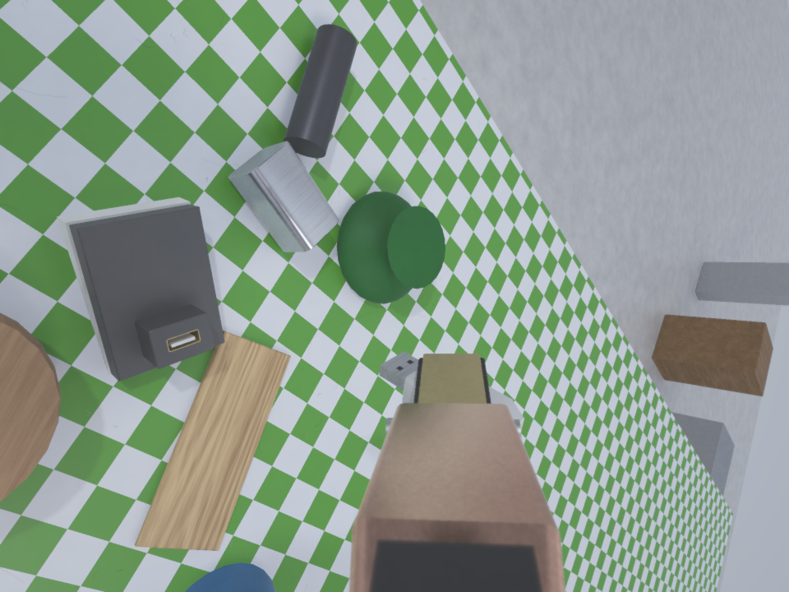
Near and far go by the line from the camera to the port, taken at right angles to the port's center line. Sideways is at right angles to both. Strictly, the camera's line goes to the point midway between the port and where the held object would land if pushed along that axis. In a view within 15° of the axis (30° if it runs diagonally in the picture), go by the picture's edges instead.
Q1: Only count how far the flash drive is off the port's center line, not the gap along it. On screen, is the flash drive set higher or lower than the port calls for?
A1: higher
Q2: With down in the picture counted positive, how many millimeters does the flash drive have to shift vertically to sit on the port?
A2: 28 mm
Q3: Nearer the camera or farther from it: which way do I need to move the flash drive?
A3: Nearer the camera.
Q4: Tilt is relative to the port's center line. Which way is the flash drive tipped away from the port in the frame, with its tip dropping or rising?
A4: rising
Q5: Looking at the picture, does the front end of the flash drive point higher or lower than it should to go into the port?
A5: higher
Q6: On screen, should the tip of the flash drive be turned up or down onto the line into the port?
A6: down
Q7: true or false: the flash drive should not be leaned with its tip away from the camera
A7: false
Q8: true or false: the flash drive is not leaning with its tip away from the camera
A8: true
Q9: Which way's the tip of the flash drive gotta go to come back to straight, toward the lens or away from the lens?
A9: Away
